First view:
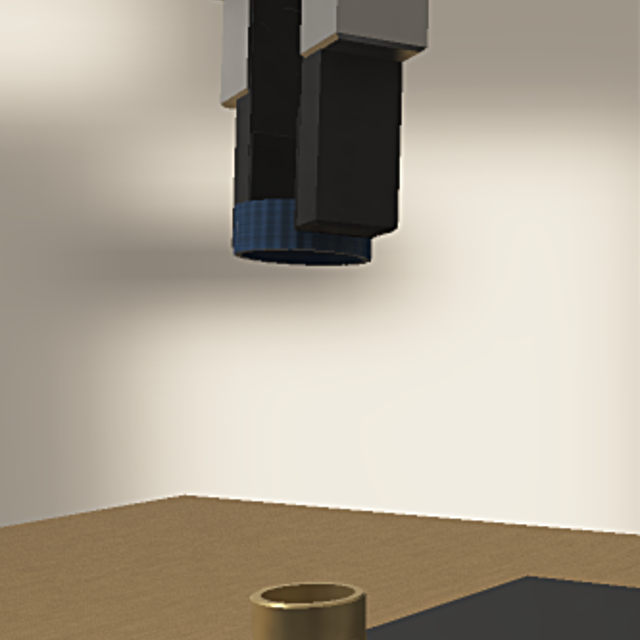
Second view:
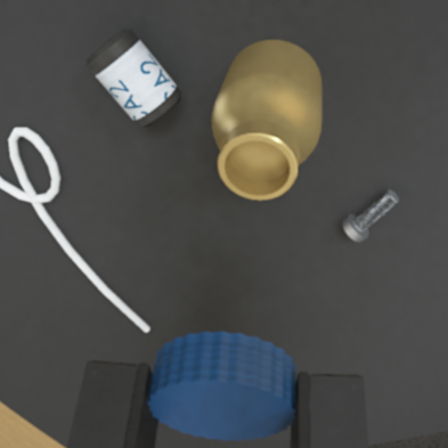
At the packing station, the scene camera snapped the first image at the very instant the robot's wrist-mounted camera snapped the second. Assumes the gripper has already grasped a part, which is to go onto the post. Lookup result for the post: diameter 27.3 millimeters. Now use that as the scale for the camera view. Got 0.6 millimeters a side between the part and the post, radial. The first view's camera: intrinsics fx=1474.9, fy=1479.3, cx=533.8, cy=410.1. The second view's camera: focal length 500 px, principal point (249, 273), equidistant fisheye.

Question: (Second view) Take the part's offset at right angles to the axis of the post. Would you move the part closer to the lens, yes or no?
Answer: Yes

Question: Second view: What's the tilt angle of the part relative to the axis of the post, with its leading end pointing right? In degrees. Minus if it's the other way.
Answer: -5

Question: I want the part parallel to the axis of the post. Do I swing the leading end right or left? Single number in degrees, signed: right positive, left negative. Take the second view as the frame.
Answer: 5

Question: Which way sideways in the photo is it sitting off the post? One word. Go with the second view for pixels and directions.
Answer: right

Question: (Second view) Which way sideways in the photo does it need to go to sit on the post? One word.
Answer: left

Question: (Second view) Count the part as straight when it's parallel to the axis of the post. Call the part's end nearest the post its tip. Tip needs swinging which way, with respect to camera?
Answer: Away from the camera.

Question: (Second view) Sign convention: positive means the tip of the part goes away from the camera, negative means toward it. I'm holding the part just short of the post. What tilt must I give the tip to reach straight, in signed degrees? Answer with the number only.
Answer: 4
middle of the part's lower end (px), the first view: (302, 257)
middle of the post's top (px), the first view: (308, 593)
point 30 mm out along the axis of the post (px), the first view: (305, 467)
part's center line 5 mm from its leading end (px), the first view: (303, 236)
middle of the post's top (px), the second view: (257, 169)
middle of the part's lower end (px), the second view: (225, 369)
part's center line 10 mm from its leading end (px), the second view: (221, 409)
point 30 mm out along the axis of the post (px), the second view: (245, 225)
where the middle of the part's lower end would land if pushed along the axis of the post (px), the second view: (261, 172)
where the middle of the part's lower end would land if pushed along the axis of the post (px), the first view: (310, 591)

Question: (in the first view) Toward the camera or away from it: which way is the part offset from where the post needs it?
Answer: Away

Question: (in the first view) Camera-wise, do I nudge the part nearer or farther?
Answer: nearer
